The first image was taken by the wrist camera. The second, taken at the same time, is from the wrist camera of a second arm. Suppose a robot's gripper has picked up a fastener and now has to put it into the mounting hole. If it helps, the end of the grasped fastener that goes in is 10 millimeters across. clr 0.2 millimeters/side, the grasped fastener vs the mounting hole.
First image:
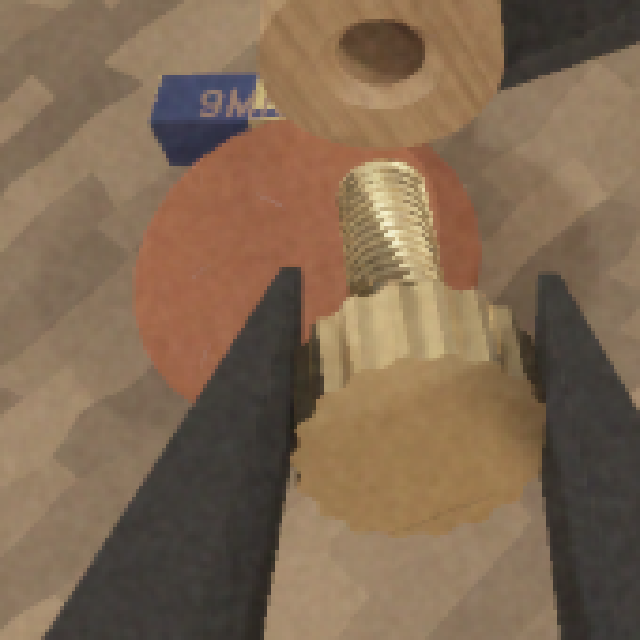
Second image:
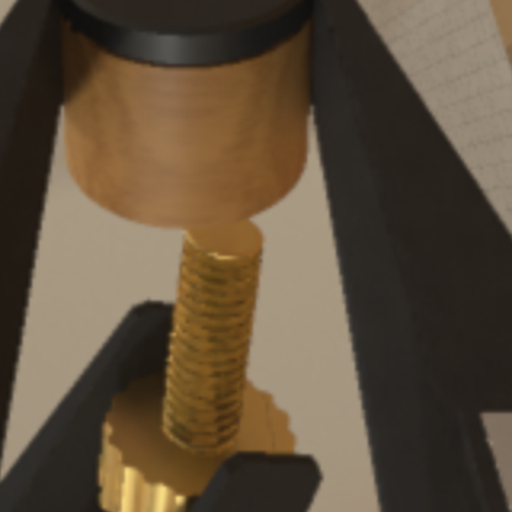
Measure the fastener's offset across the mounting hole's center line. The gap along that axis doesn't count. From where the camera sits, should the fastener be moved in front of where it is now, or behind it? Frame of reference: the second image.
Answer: in front
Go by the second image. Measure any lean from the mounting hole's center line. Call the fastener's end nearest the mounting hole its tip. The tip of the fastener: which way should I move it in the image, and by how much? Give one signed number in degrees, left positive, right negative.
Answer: 5.7°
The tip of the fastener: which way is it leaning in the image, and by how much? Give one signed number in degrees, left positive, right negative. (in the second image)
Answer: -5.7°
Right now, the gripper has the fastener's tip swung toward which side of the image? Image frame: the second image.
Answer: Right
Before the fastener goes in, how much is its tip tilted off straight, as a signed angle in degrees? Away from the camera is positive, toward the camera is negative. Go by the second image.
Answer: +9.7°
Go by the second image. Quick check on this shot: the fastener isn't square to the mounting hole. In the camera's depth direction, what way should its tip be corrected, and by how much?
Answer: Toward the camera, 9.7°
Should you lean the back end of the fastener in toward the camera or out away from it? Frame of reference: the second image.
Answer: away
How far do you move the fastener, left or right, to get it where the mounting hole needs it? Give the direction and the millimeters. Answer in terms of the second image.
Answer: 4.6 mm left
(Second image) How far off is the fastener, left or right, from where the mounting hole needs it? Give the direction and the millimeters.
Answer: 4.6 mm right
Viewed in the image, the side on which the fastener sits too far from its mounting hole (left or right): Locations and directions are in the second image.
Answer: Right
